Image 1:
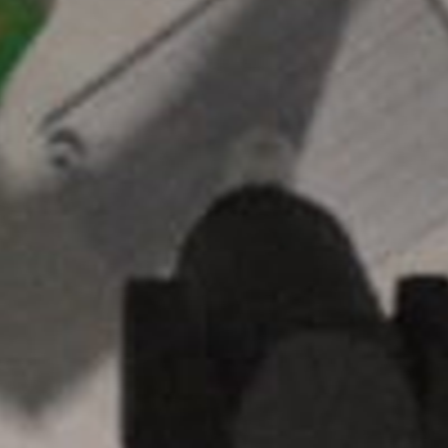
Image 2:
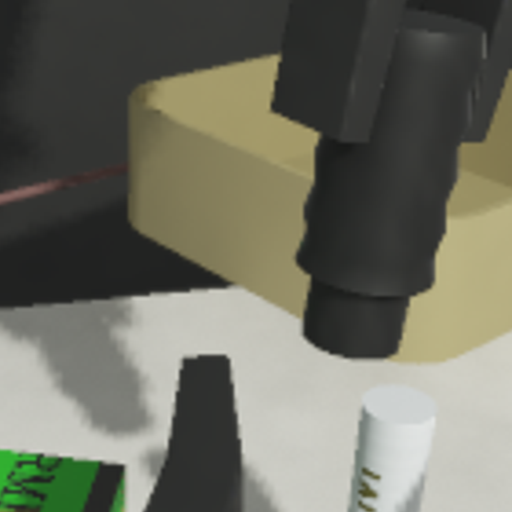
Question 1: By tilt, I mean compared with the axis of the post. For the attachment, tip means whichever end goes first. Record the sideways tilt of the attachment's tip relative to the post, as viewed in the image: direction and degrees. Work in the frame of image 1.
Left, 7°

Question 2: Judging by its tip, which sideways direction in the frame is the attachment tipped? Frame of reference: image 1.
Left

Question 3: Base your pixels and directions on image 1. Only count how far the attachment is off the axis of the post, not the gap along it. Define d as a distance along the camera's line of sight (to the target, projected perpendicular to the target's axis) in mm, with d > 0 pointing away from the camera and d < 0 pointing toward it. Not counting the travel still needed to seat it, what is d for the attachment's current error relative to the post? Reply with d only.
-10.9

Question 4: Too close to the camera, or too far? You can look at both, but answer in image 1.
Too close.

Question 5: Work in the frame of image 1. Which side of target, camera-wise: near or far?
Near.
